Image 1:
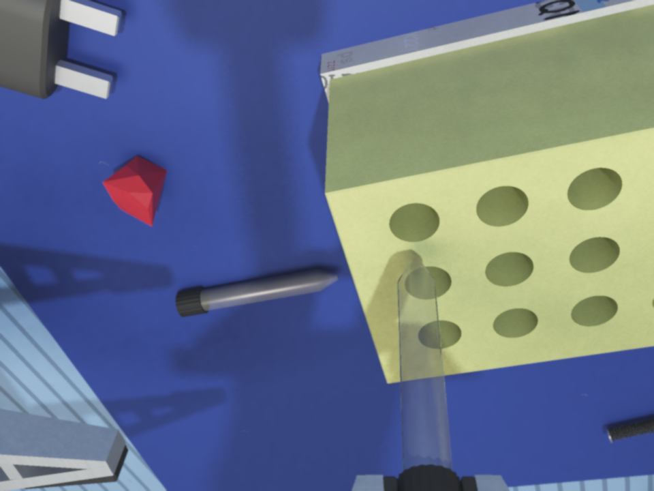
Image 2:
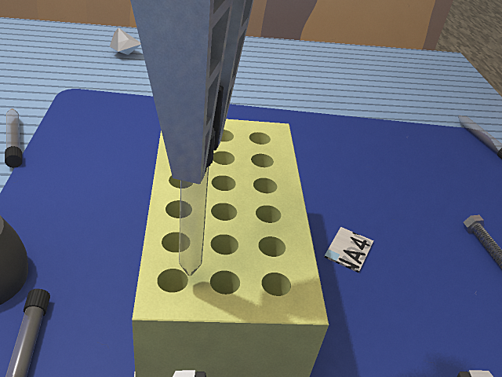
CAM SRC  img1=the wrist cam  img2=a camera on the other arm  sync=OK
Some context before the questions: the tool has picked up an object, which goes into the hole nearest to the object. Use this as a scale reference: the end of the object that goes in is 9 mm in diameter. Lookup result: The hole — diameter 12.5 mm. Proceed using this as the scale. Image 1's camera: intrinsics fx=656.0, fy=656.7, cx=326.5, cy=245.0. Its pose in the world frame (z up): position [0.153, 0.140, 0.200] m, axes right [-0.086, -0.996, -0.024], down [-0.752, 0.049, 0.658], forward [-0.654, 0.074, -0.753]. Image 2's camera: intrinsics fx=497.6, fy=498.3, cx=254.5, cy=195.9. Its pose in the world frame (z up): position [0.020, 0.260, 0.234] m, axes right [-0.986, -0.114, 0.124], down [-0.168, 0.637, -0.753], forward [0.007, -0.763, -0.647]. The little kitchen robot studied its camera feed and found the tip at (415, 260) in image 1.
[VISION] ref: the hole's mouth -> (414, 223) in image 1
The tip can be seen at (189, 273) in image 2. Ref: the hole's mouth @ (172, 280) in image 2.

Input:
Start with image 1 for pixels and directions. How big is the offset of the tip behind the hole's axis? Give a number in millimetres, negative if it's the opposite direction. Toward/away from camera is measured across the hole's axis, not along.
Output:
6.9

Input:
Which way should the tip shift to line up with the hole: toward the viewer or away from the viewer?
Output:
toward

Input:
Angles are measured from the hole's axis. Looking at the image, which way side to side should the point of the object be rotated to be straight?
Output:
Left

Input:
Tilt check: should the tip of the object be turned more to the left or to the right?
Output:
left

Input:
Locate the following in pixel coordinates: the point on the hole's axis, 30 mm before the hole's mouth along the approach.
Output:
(425, 311)

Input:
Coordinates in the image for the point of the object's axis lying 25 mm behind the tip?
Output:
(419, 338)

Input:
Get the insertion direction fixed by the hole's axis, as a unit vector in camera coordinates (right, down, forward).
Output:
[0.02, -0.66, 0.75]

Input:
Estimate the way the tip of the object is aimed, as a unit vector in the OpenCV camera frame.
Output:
[0.06, -0.66, 0.75]

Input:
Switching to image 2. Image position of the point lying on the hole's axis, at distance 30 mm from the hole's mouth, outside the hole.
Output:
(174, 227)

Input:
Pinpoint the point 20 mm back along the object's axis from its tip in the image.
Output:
(191, 240)

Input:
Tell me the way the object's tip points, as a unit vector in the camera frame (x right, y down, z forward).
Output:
[-0.12, 0.73, 0.67]

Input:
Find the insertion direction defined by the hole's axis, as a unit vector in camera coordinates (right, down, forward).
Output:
[-0.12, 0.75, 0.65]

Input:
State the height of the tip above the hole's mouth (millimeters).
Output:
6.3

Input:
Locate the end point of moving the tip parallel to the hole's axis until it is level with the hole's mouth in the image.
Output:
(189, 283)

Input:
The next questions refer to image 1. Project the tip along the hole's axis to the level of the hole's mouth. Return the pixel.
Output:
(413, 244)

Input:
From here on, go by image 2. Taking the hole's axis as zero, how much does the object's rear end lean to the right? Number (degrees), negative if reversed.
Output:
0

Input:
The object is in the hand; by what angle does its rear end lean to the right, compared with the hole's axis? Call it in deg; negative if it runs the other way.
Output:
0
